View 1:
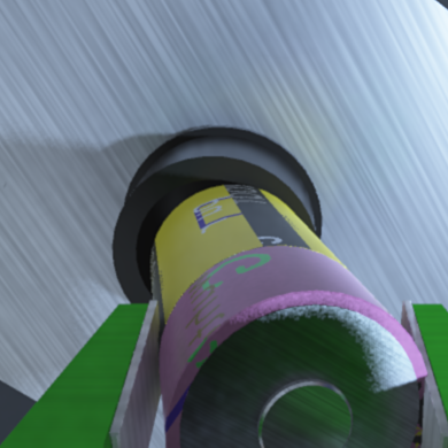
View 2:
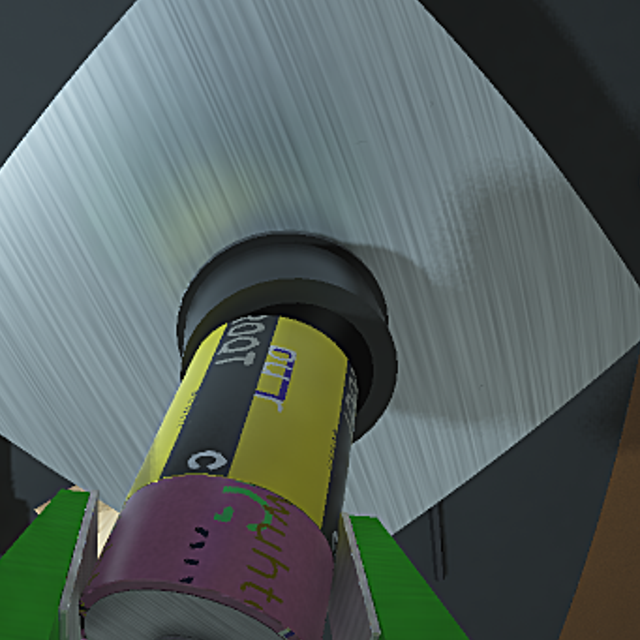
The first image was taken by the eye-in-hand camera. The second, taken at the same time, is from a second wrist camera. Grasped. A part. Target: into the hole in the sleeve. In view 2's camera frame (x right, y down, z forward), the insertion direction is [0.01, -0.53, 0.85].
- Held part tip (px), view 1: (231, 261)
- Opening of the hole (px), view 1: (215, 255)
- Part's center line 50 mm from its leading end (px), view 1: (284, 377)
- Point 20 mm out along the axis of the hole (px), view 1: (205, 298)
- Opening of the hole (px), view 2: (290, 378)
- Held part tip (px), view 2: (273, 388)
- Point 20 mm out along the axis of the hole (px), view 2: (298, 439)
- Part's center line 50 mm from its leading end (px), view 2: (210, 594)
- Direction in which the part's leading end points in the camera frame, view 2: [0.24, -0.57, 0.79]
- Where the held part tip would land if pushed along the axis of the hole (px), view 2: (272, 377)
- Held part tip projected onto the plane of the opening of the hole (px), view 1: (232, 254)
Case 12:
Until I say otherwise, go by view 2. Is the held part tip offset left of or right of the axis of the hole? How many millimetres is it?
Left, 3.6 mm
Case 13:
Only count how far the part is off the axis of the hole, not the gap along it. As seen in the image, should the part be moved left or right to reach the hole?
Right
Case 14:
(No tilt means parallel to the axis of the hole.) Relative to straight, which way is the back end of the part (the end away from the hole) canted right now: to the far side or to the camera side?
Far side
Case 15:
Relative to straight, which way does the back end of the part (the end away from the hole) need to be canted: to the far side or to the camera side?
Camera side
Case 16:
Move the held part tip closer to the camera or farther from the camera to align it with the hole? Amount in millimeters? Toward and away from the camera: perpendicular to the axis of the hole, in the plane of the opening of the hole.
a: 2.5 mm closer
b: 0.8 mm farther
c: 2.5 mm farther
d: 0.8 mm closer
b
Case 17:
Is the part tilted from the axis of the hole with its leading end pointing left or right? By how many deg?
Right, 13 degrees
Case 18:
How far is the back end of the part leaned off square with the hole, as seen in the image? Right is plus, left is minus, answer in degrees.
-13°
